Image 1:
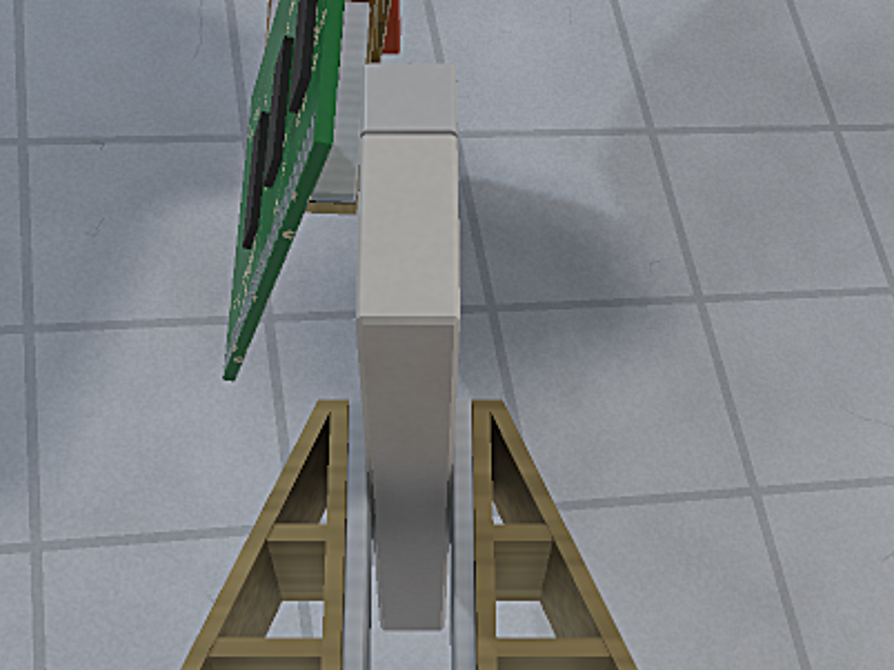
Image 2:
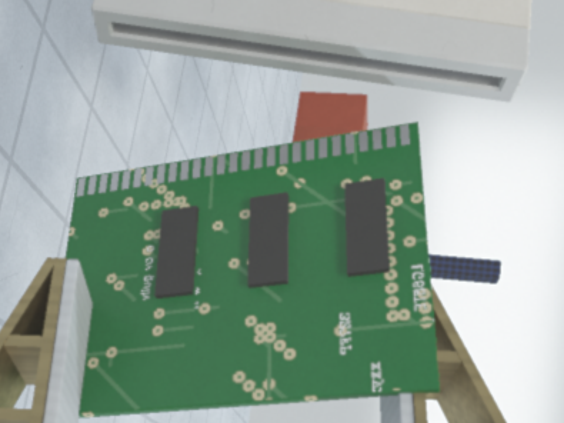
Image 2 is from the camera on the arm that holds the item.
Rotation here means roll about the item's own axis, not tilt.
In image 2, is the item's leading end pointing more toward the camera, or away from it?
away
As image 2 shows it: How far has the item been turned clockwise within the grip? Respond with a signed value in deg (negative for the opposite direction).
-17
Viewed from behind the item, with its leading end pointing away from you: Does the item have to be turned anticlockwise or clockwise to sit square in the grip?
clockwise
